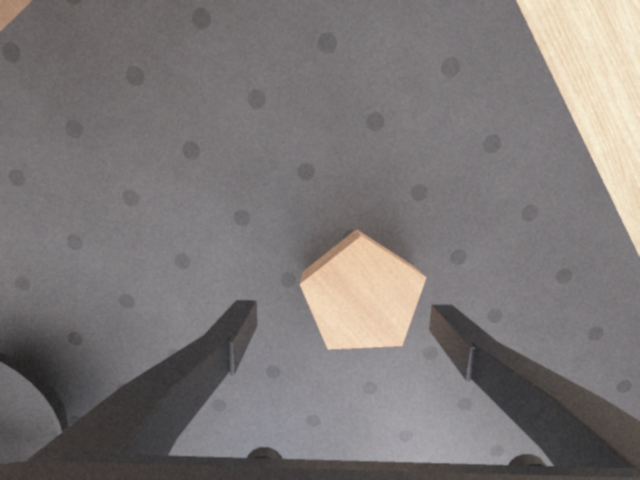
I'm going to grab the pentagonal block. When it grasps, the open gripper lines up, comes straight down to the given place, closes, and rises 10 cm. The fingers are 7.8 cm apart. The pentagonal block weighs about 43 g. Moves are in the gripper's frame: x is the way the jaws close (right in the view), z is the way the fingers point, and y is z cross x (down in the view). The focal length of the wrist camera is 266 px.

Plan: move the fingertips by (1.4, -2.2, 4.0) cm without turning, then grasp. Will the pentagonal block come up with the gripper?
No.

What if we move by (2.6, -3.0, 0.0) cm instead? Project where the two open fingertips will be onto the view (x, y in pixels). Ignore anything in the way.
(315, 250) and (497, 254)

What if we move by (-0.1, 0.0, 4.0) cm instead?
(272, 282) and (402, 285)

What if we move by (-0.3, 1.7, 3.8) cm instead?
(269, 309) and (398, 312)
